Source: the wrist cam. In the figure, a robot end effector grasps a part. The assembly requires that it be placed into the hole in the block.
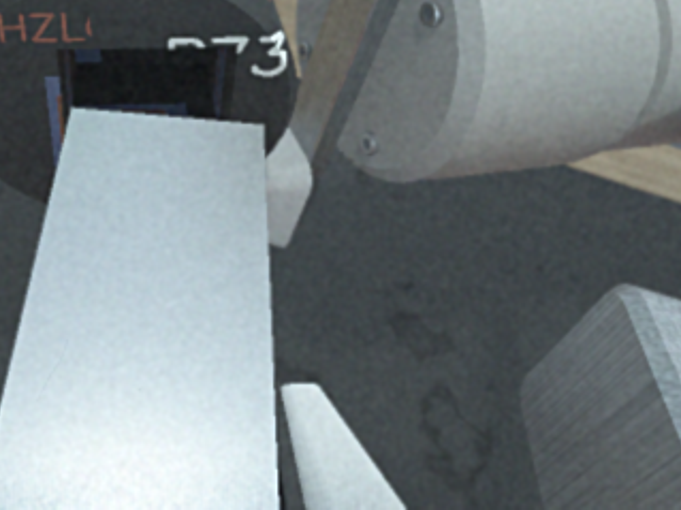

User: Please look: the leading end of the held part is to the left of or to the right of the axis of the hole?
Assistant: right
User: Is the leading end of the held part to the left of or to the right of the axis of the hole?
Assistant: right
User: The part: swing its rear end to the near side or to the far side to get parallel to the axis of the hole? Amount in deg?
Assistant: 7° to the near side
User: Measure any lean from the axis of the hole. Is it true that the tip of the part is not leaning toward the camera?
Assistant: No
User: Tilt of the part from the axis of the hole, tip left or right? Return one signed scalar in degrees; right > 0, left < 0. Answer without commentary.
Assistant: 8
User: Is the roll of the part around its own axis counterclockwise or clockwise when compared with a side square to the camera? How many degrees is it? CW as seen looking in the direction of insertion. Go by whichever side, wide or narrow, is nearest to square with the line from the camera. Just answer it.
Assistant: 2° counterclockwise
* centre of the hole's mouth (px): (146, 113)
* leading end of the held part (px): (164, 168)
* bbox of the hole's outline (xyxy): [56, 46, 238, 170]
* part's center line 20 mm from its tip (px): (151, 299)
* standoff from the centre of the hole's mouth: 12.5 mm
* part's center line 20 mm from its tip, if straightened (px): (173, 290)
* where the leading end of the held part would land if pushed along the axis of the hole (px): (159, 110)
